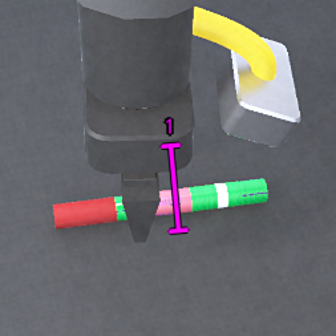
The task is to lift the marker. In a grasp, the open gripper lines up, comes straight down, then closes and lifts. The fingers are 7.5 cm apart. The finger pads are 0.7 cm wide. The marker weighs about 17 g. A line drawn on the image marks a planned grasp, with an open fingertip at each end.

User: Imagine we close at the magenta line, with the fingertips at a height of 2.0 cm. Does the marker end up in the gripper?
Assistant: No
